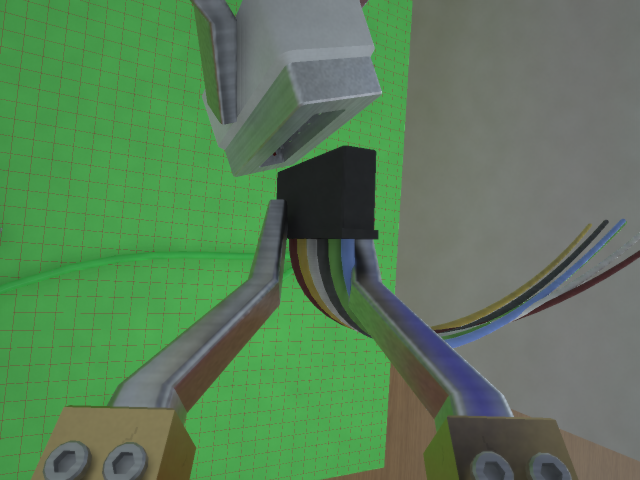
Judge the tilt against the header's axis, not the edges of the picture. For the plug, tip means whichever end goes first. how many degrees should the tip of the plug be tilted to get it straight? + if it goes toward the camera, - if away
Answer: +1.7°
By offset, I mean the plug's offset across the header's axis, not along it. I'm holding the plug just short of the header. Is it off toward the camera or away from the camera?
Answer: It's off toward the camera.
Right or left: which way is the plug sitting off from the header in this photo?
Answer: right
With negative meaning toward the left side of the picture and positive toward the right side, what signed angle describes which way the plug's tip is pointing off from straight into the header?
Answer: +19.9°
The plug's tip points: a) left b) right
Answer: b
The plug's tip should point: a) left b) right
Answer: a
